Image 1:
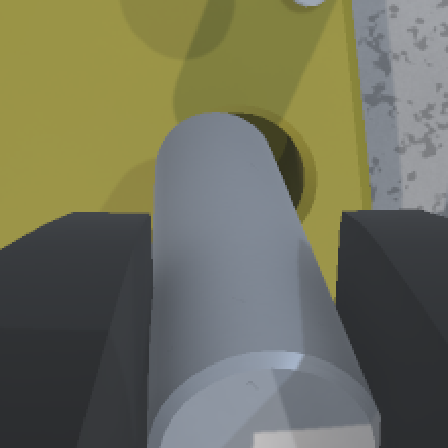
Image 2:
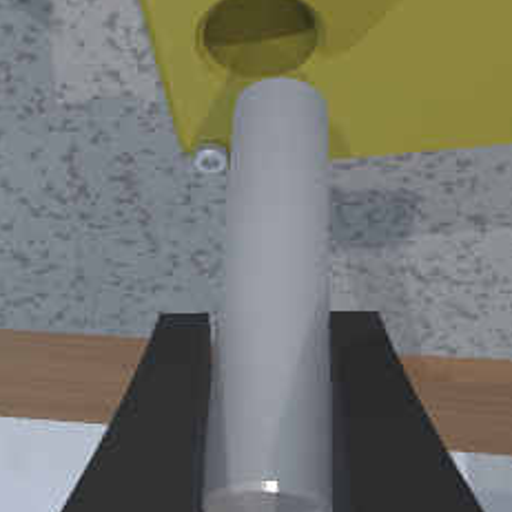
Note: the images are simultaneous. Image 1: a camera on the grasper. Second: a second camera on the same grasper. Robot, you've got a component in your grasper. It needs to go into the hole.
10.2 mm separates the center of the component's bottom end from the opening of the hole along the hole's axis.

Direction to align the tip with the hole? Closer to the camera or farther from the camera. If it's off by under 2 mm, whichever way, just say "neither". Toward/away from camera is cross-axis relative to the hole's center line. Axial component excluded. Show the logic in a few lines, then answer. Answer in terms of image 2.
Image 2: tip at (281, 108), hole at (261, 41)
Image 1: tip at (214, 168), hole at (237, 182)
Let g be the gap along the axis, d the offset away from image 2's camera, and s the offset to the right in image 2
s ≈ 3.1 mm
In image 2 it looks 10.3 mm out along the axis: 0.65 g + 0.76 d - 0.01 s = 10.3
In image 1 it looks -1.9 mm out along the axis: 0.29 g - 0.95 d - 0.09 s = -1.9
Solving: g = 10.2 mm, d = 4.8 mm
Final answer: Closer
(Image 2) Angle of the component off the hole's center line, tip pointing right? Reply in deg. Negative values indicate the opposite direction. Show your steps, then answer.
Tip at (281, 108)
50 mm back along its center line: (270, 404)
If it were straight, that would be at (288, 405)
The difference has a component of 18.0 px left
At about 8.48 px/mm, that's 18.0 / 8.48 = 2.1 mm
Its rear end leans asin(2.1 / 50) = 2° that way, so its tip points right
Final answer: 2
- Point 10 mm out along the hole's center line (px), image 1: (239, 206)
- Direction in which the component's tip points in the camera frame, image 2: [0.03, -0.68, 0.73]
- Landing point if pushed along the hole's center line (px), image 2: (280, 64)
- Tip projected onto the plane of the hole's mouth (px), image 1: (213, 147)
